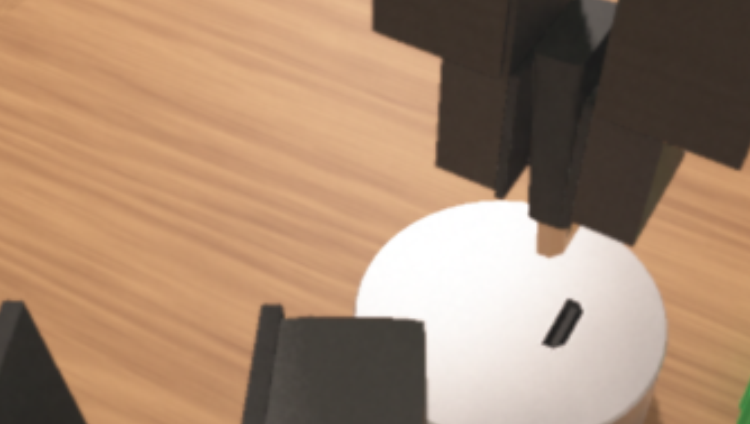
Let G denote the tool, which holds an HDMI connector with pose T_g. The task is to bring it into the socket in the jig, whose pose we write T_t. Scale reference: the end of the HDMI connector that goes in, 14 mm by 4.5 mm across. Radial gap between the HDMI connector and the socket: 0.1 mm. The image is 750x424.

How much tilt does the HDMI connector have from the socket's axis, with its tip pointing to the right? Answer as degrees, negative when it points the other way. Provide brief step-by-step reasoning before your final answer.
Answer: Tip at [562, 233]
30 mm back along its center line: [574, 95]
If it were straight, that would be at [585, 97]
The difference has a component of 11.1 px to the left
At about 6.5 px/mm, that's 11.1 / 6.5 = 1.7 mm
Its top leans asin(1.7 / 30) = 3° that way, so its tip points to the right
So: 3

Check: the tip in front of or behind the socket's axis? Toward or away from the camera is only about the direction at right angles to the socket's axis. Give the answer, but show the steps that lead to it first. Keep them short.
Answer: Tip at [562, 233], socket at [564, 324]
Gap along the axis ≈ 31.9 mm
Pushed straight in, it lands at [544, 342]
Its miss has a component of 21.4 px toward the viewer
Scale that way ≈ 3.8 px/mm
Offset = 21.4 / 3.8 = 5.6 mm
So: in front

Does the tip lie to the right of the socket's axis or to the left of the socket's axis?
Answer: left

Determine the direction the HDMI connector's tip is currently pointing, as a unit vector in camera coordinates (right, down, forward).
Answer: [0.02, 0.61, 0.79]

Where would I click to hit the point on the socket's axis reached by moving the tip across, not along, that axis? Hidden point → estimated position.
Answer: [585, 214]
